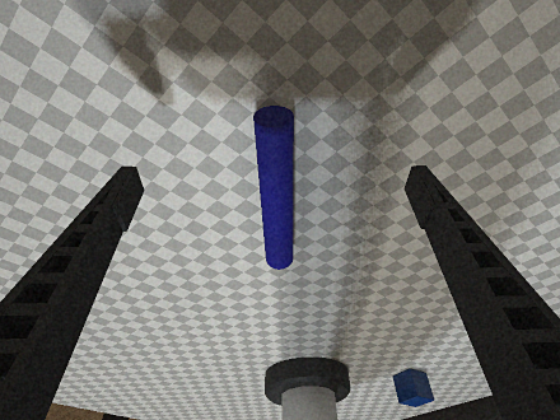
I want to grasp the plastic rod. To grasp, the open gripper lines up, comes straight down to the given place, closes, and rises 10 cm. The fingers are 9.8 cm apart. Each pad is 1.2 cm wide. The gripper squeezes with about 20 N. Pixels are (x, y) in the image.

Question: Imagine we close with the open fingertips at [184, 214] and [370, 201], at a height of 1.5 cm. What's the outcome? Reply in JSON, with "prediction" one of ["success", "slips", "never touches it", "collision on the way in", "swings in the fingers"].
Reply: {"prediction": "slips"}
